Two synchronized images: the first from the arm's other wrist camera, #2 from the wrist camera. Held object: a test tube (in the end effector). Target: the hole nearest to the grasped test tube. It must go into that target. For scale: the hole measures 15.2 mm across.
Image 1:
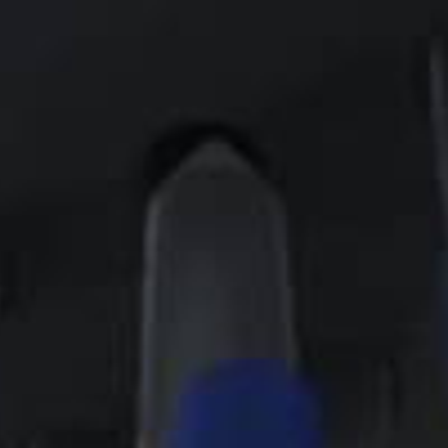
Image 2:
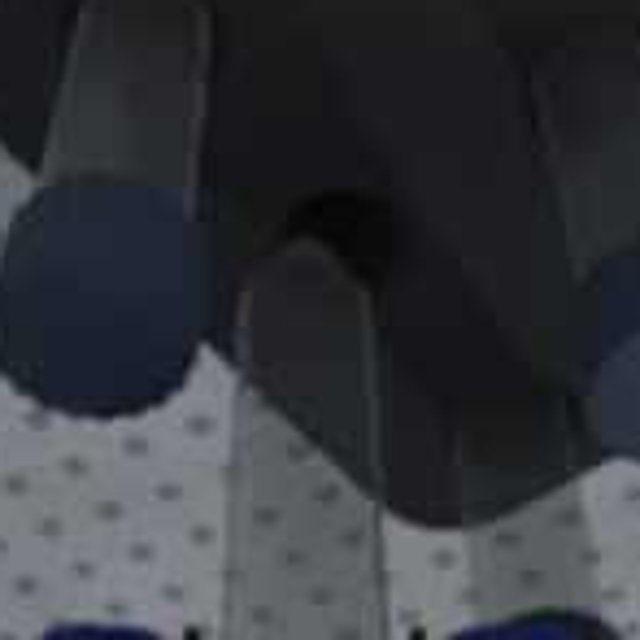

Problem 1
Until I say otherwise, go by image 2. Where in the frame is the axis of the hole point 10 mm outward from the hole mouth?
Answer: (344, 301)
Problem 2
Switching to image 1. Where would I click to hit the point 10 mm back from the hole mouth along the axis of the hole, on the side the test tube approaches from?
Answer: (200, 231)
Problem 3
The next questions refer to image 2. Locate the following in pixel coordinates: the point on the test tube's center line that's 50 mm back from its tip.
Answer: (305, 539)
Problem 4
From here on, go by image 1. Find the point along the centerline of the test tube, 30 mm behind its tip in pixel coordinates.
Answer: (217, 317)
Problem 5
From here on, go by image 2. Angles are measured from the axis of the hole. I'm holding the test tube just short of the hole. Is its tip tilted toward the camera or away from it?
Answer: Away from the camera.
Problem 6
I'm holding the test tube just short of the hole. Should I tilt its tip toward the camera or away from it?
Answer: Toward the camera.
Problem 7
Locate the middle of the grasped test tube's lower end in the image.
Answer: (305, 249)
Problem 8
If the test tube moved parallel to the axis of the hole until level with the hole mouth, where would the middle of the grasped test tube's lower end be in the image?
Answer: (305, 247)
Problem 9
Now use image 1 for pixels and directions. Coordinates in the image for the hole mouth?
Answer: (205, 182)
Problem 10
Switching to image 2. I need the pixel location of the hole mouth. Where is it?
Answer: (342, 249)
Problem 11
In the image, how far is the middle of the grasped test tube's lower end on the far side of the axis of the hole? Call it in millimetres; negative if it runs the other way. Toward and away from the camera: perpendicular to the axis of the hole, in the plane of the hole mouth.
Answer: -0.3
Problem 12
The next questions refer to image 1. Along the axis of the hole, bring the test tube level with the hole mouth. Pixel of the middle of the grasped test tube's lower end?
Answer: (215, 152)
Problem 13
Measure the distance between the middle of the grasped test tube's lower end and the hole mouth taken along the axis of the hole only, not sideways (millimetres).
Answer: 0.3 mm
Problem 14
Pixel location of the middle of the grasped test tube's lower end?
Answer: (214, 153)
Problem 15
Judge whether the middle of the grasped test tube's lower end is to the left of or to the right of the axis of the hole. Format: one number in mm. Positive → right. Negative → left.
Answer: 0.7
